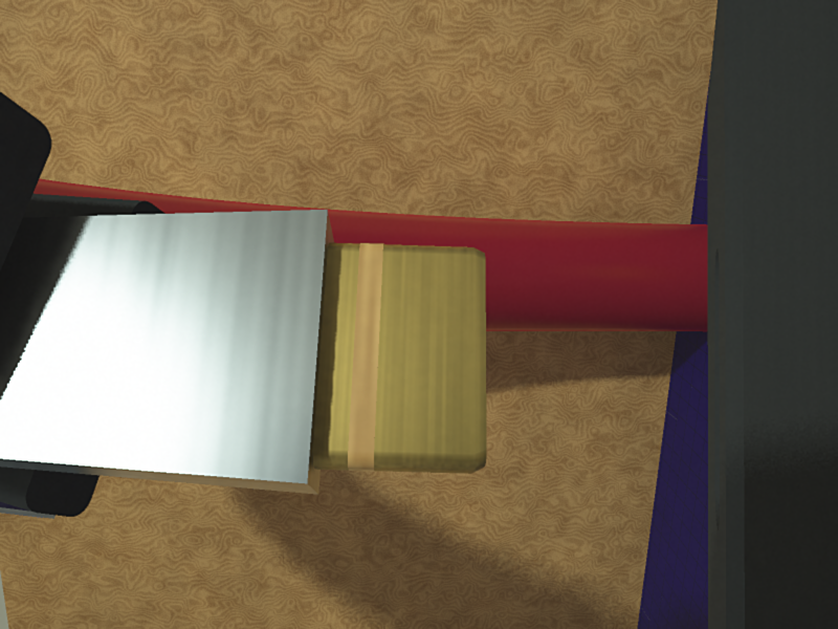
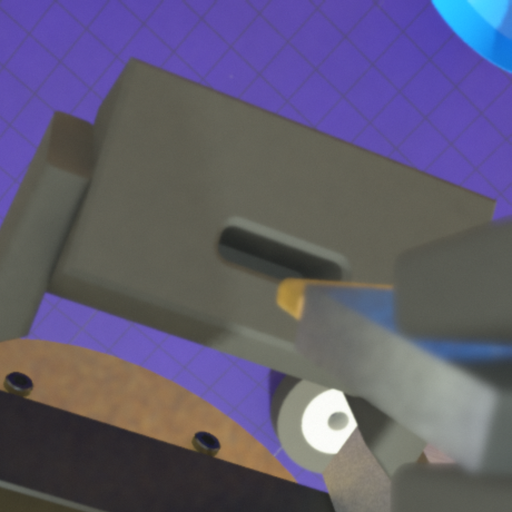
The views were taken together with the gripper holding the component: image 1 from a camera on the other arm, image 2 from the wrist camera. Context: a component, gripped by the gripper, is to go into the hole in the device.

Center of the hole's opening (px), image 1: [717, 387]
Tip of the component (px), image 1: [483, 356]
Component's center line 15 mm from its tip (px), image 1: [214, 348]
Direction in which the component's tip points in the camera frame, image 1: [1.00, 0.03, 0.01]
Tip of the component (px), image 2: [346, 296]
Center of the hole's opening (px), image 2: [284, 259]
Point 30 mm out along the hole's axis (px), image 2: [490, 189]
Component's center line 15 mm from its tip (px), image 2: [434, 345]
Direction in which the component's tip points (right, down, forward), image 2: [-0.07, -0.28, 0.96]
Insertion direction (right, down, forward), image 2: [-0.18, 0.06, 0.98]
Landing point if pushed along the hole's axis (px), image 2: [282, 308]
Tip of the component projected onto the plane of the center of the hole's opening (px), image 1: [721, 361]
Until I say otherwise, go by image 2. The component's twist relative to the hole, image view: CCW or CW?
CCW
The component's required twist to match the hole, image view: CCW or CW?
CW
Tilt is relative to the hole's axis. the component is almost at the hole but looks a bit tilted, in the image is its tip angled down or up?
its tip is angled up.
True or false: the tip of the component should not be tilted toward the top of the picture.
True
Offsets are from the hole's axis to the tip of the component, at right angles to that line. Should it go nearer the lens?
No
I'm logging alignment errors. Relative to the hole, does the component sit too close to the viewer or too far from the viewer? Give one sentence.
It sits too close to the viewer.
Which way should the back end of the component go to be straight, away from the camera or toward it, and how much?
Away from the camera, 11.5 degrees.
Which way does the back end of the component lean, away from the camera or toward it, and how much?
Toward the camera, 11.5 degrees.
